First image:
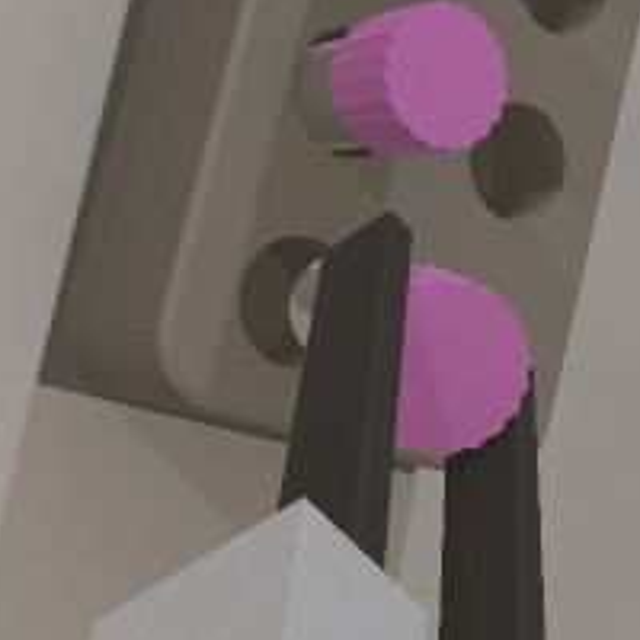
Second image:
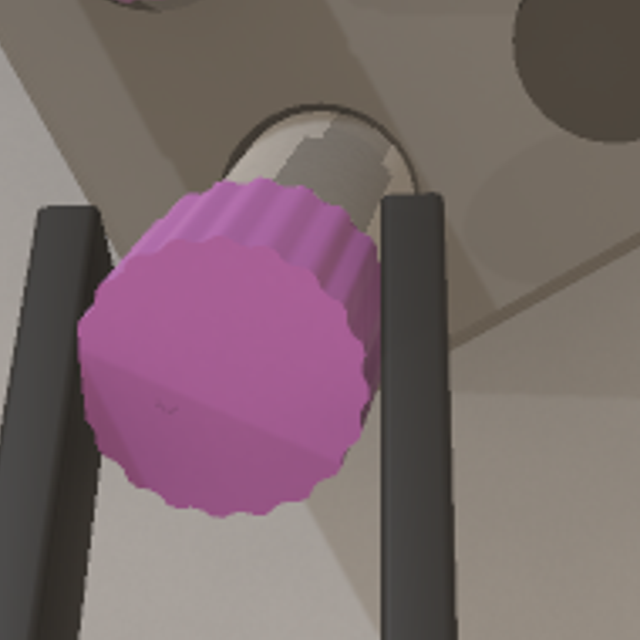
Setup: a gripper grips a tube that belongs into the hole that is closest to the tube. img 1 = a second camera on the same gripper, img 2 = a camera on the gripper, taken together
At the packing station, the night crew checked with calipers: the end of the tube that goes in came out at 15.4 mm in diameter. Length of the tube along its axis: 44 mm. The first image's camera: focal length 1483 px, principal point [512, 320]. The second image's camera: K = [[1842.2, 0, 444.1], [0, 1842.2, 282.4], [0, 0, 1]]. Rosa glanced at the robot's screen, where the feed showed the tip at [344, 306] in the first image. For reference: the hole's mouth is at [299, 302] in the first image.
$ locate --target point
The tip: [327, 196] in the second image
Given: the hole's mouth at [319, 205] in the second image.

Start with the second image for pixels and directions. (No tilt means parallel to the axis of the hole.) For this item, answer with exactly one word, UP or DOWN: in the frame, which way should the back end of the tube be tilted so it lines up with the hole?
UP

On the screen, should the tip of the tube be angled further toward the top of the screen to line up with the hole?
No

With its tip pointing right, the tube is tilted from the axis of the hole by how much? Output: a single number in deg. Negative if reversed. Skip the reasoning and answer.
+5.2

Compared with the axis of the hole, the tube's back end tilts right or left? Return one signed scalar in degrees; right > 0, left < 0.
-5.2

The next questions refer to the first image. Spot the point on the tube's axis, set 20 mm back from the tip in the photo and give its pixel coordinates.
[386, 331]

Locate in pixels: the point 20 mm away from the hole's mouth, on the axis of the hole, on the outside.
[373, 305]

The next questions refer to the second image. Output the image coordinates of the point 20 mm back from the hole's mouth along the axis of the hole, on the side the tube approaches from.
[301, 206]

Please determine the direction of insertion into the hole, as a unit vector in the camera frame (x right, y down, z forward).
[0.01, -0.04, 1.00]

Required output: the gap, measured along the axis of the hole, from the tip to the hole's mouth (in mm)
9.9 mm

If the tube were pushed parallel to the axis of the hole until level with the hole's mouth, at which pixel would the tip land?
[334, 196]

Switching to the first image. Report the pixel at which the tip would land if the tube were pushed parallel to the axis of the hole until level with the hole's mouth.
[308, 305]
